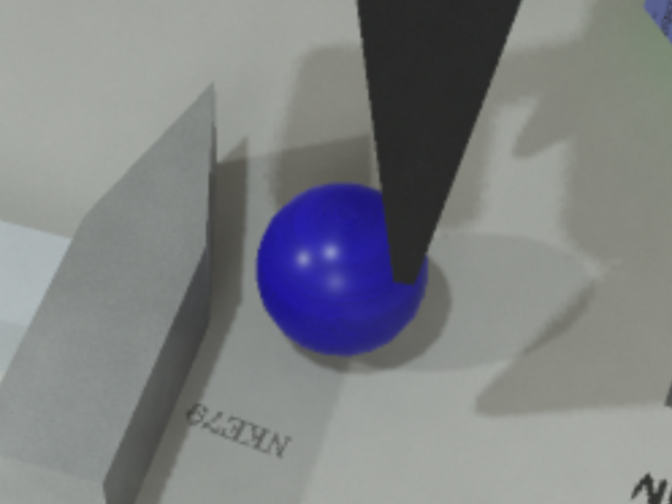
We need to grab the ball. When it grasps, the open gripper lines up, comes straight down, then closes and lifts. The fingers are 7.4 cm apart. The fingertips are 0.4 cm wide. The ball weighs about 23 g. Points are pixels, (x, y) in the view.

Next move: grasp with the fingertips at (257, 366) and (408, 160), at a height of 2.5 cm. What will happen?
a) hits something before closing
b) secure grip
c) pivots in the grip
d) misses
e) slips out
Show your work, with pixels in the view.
Way in: clear.
The fingers overlap it by 1.7 cm from their tips.
Width at the pads: 4.0 cm
Once gripped, the pads press on it about 10° from head-on.
Weight: about 23 g
Center of mass: (341, 269), 0.1 cm horizontally from the middle of where it's gripped
The pads can hold that.
Answer: b
